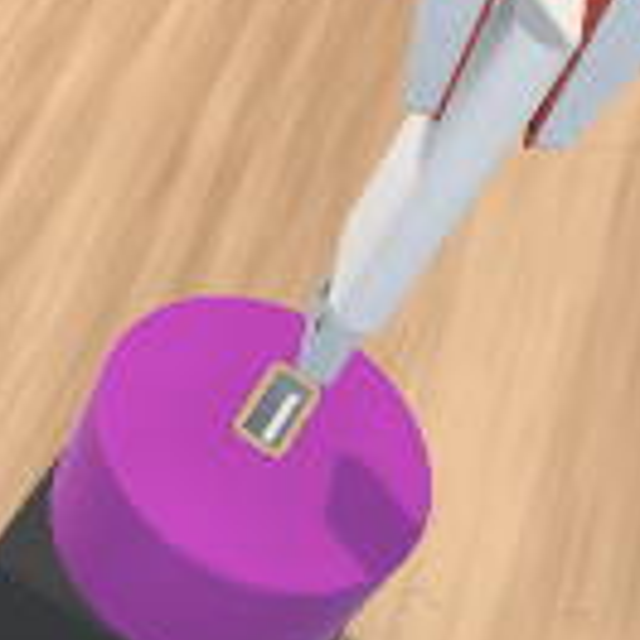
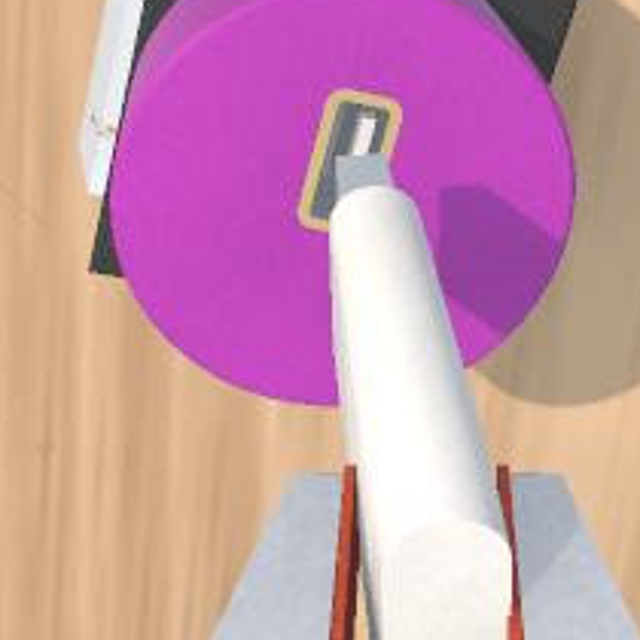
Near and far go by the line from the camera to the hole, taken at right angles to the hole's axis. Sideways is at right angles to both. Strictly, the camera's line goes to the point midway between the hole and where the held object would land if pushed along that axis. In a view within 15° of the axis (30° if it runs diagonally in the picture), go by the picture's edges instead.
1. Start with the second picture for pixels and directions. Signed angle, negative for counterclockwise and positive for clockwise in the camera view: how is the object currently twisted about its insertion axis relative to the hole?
-16°
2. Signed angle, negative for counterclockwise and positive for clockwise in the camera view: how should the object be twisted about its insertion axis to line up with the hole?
16°
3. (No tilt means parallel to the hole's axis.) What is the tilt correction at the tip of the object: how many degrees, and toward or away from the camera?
2° away from the camera
